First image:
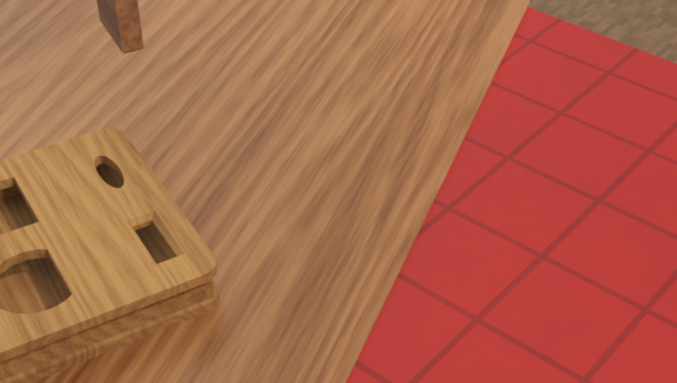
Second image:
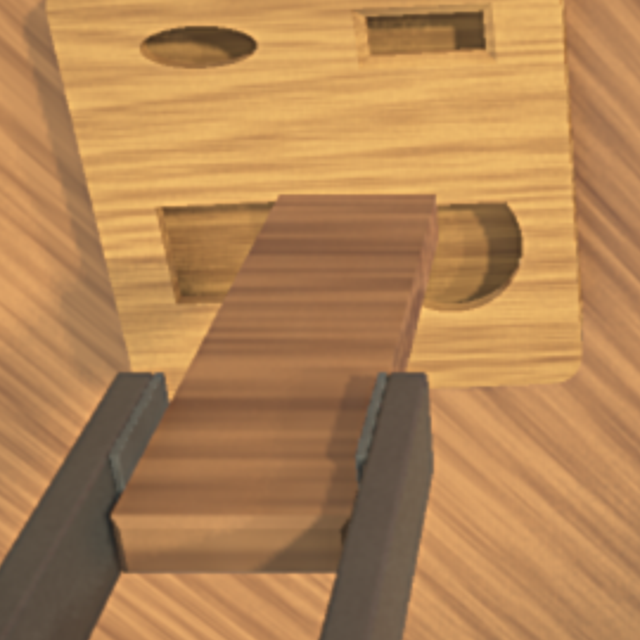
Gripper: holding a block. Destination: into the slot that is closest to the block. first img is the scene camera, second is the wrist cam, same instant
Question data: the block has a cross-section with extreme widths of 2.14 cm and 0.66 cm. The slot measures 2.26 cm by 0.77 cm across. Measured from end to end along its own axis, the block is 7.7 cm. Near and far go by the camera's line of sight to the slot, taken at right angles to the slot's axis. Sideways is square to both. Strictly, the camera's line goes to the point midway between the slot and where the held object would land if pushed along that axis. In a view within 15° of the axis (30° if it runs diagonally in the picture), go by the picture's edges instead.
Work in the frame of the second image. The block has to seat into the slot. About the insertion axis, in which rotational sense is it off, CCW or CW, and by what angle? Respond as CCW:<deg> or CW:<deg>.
CW:3
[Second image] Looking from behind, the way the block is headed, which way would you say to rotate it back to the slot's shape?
Counterclockwise.
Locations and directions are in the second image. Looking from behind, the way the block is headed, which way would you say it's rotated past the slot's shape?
Clockwise.
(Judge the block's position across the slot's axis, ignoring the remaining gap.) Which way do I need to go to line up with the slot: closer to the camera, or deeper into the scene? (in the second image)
Closer to the camera.
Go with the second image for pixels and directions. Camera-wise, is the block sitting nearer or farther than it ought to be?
farther
